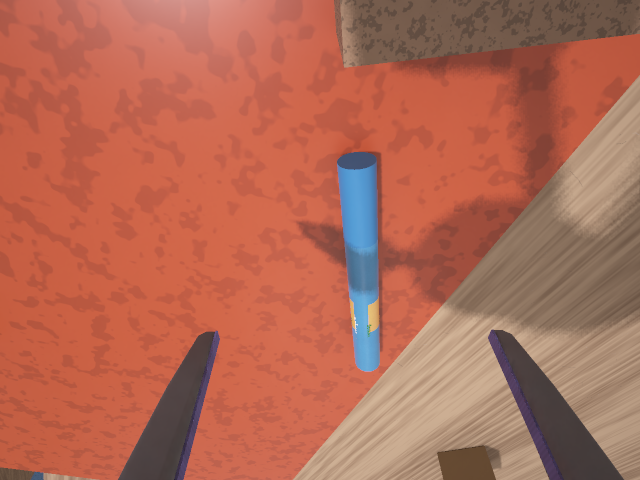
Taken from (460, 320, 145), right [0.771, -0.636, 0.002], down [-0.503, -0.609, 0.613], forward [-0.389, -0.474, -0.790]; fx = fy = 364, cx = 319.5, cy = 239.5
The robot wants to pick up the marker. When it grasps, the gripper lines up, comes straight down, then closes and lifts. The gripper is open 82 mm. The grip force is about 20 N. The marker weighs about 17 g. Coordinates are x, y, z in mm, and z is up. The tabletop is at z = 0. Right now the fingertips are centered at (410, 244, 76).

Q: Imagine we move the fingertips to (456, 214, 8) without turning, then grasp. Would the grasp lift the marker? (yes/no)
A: no

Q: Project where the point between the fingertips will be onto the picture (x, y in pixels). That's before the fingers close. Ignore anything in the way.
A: (465, 200)

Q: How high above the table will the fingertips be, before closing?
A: 8 mm

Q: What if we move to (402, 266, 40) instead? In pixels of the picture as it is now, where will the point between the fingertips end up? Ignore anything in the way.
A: (290, 232)

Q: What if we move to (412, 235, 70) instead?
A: (373, 331)
